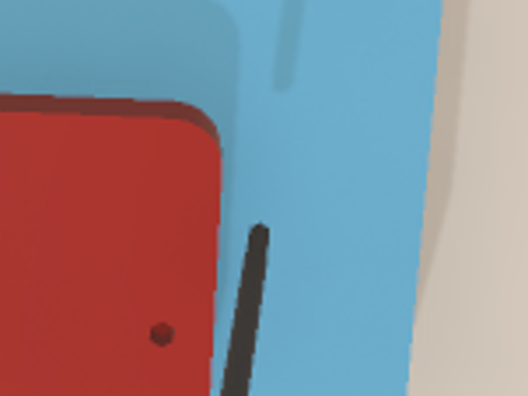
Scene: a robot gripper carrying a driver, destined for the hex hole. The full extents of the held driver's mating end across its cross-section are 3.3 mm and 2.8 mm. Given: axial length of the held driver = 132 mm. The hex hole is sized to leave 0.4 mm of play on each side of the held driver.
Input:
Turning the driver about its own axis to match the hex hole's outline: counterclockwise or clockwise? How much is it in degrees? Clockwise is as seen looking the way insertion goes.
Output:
Hard to tell from this view: probably between 34.0 degrees clockwise and 6.0 degrees counterclockwise. A closer look or another angle would help.
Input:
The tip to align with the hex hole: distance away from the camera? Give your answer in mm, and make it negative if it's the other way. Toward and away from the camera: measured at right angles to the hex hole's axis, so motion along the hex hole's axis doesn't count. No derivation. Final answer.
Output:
16.2
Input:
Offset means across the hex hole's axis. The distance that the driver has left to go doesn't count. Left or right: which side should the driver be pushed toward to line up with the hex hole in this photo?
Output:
left
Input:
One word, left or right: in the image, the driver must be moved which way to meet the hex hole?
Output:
left
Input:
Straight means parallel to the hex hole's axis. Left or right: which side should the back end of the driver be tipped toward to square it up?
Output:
Right
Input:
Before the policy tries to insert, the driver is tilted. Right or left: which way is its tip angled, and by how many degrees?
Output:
Right, 5.6 degrees
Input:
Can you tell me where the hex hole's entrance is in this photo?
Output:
(161, 334)
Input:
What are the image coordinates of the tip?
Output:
(259, 232)
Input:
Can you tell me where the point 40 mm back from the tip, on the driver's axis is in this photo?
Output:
(239, 360)
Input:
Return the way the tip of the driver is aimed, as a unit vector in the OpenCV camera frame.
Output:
[0.10, -0.32, 0.94]
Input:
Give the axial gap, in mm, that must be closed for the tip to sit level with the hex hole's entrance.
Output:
1.7 mm
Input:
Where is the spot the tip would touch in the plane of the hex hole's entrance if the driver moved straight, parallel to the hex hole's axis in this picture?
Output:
(259, 228)
